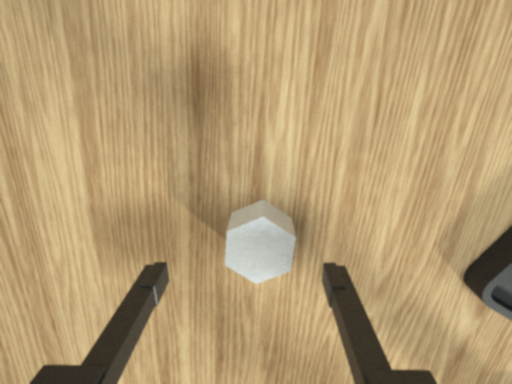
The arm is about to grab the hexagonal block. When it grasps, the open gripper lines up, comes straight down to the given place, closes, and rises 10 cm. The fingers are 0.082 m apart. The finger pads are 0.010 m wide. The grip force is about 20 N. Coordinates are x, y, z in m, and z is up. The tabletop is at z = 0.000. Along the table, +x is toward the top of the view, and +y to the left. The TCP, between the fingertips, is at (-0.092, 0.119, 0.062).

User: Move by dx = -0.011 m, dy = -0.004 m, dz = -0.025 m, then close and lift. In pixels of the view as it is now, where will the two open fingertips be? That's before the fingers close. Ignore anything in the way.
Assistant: (188, 261) and (318, 261)

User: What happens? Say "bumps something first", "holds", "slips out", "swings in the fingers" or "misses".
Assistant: misses

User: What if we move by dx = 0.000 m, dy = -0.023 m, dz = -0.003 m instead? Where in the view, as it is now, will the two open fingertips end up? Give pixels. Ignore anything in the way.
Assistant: (212, 268) and (364, 269)

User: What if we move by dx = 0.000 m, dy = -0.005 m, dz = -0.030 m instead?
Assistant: (191, 242) and (321, 243)
